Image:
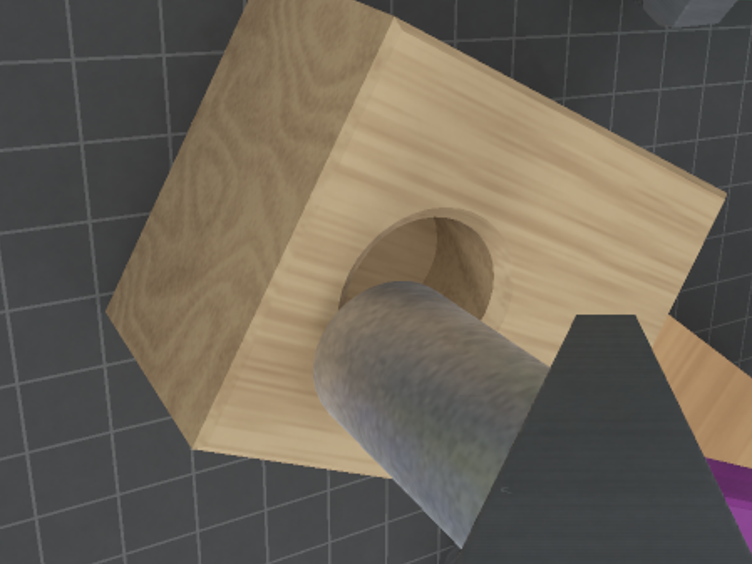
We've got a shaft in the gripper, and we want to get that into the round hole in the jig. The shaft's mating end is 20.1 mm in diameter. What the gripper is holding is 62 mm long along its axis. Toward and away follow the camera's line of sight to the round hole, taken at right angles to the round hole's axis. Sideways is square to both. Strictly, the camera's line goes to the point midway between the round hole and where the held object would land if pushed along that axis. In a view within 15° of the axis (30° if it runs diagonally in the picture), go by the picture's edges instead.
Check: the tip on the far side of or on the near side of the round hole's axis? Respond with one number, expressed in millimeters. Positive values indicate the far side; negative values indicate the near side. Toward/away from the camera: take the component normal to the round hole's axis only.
-1
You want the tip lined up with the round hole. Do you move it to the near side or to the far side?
Far side
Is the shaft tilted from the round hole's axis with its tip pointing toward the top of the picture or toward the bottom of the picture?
Down
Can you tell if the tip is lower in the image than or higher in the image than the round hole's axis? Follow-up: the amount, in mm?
Lower, 9 mm
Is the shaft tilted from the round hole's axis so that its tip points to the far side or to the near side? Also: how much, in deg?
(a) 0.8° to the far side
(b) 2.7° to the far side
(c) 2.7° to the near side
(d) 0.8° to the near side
b
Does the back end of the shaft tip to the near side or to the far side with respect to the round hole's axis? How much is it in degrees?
Near side, 2.7°
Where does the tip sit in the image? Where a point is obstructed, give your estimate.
[389, 356]
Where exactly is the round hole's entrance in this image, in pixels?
[430, 300]
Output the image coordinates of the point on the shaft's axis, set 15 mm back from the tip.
[447, 404]
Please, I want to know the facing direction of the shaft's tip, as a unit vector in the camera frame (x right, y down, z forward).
[-0.60, -0.28, 0.75]
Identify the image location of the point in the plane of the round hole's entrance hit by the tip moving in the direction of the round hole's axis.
[380, 347]
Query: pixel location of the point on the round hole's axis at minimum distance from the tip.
[440, 308]
